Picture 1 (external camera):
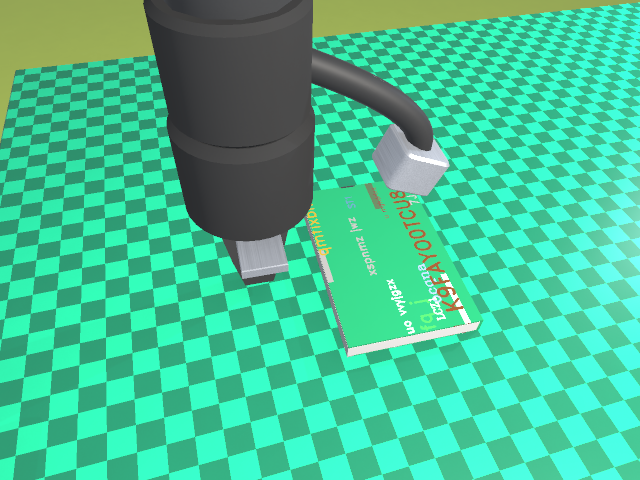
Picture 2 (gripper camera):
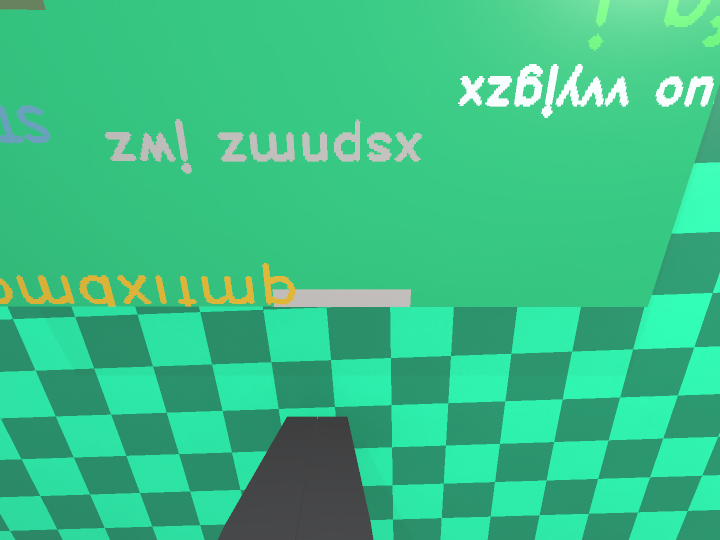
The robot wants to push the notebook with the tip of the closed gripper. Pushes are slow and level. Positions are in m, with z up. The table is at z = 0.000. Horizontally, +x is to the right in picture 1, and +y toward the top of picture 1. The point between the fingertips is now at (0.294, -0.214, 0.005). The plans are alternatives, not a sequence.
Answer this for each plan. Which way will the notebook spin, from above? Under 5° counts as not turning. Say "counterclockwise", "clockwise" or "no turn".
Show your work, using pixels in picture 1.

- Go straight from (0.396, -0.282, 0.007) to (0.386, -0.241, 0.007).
Center of mass: (381, 255)
Path: (430, 372) to (404, 311)
The line of the push goes through the center of mass.
That leaves almost no lever to turn it.
Answer: no turn

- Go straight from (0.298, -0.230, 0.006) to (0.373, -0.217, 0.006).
Center of mass: (381, 255)
Path: (262, 294) to (380, 279)
Looking along the push, its line passes 0.020 m right of the center of mass.
Pushing on the right turns it counterclockwise.
Answer: counterclockwise
